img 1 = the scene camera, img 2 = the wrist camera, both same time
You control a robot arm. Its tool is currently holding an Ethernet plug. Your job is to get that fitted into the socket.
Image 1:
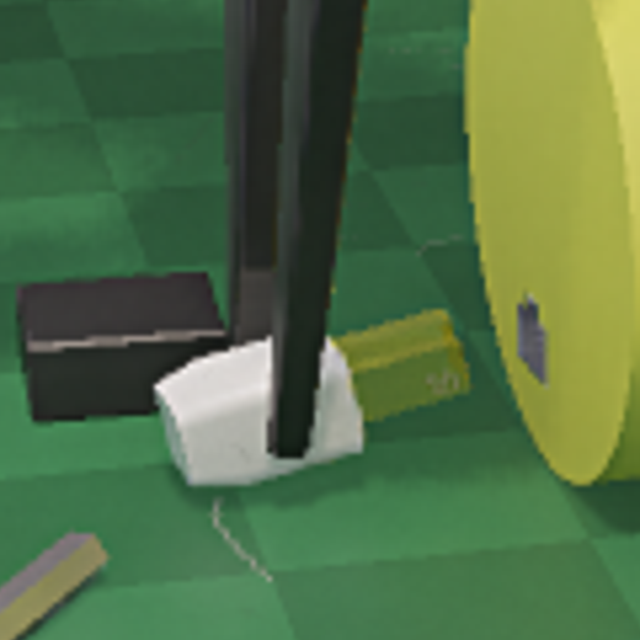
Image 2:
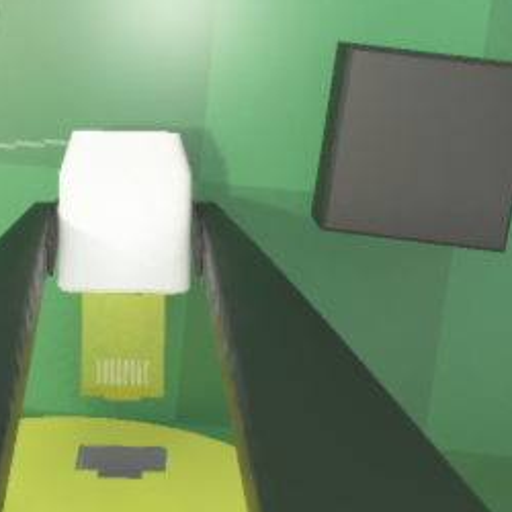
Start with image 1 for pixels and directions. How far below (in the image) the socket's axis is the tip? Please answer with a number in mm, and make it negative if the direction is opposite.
0.0
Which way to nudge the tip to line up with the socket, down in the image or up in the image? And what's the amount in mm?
0.0 mm
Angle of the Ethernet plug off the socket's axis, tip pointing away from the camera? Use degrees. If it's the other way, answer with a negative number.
-4
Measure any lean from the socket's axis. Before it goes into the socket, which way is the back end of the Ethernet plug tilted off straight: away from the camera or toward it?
The back end is tilted 4° away from the camera.
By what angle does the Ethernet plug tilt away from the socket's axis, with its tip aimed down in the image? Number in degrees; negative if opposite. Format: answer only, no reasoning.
-9
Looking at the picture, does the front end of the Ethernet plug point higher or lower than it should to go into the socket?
higher
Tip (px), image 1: (454, 353)
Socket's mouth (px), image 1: (532, 343)
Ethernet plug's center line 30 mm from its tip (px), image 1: (228, 420)
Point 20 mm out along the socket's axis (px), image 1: (380, 362)
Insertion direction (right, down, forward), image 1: [0.95, -0.12, 0.29]
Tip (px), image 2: (122, 392)
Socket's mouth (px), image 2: (121, 458)
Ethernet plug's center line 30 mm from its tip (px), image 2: (125, 183)
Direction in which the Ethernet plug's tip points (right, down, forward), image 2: [-0.02, 1.00, 0.02]
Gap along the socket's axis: 10.2 mm
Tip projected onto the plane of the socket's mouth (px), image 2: (121, 458)
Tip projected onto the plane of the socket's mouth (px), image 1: (532, 344)
